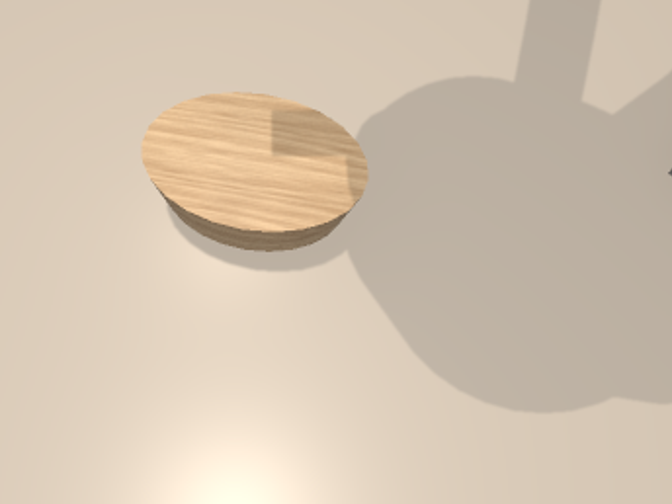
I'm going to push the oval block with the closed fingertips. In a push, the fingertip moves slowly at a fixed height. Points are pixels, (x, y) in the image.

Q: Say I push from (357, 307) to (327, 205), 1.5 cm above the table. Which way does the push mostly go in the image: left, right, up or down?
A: up

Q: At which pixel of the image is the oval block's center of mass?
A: (254, 180)

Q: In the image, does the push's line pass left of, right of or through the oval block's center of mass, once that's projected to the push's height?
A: Right of it

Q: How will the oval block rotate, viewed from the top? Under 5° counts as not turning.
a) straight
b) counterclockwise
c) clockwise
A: b
